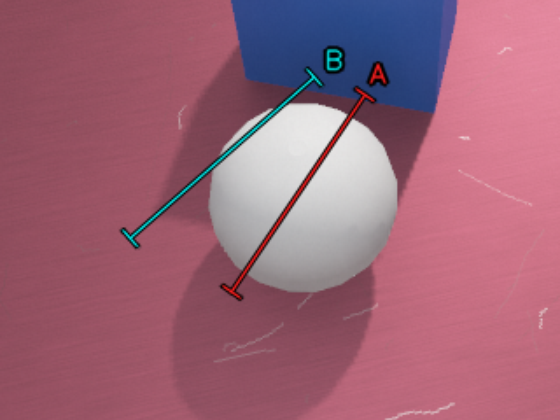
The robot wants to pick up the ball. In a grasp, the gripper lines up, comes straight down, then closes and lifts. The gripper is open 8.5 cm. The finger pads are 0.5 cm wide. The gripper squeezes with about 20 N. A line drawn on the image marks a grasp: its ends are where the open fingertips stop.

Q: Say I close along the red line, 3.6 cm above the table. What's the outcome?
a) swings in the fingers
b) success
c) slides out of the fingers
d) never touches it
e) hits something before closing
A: b
